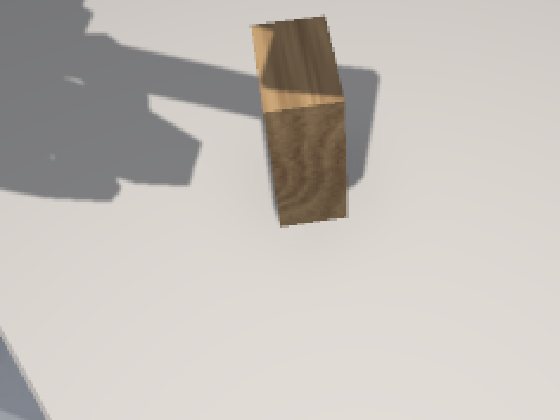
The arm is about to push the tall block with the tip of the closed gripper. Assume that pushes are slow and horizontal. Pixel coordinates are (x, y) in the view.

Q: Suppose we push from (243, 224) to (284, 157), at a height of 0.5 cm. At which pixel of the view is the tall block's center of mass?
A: (301, 126)

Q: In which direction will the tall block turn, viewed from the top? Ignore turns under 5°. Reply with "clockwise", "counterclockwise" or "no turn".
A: clockwise
